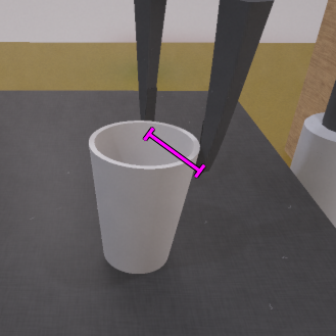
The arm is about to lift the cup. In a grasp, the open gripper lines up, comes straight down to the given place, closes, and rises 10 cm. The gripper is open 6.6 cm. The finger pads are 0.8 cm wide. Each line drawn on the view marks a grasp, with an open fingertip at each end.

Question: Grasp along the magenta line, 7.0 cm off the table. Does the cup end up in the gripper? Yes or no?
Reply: No
